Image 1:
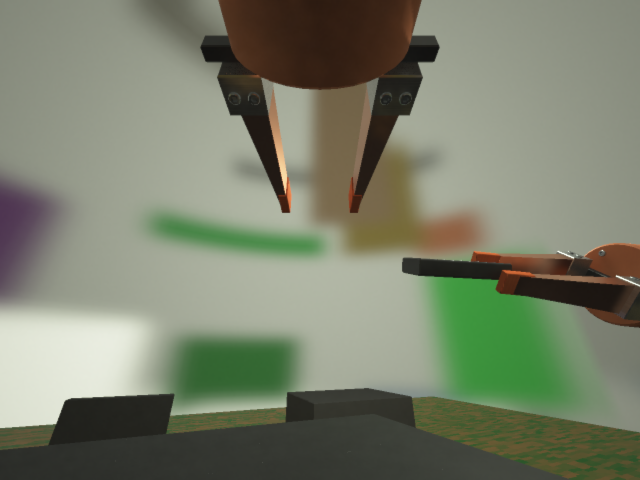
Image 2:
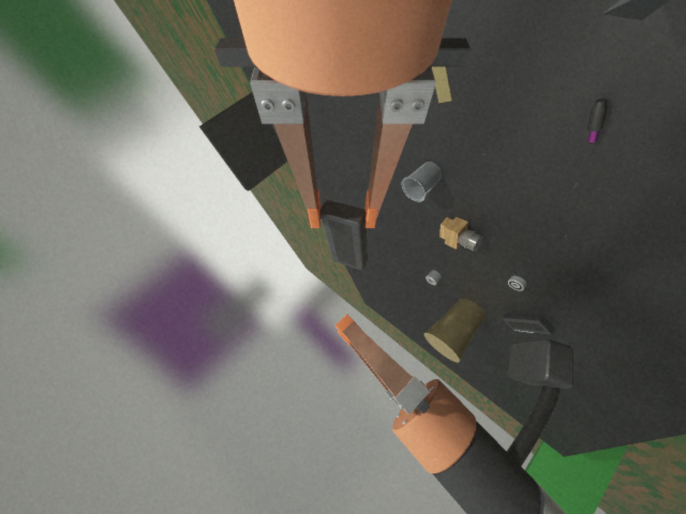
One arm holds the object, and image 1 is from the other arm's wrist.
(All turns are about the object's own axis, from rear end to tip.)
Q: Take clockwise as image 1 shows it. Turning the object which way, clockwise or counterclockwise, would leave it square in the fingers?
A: Clockwise
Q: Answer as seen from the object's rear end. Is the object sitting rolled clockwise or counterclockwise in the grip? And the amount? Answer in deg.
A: 22 degrees clockwise
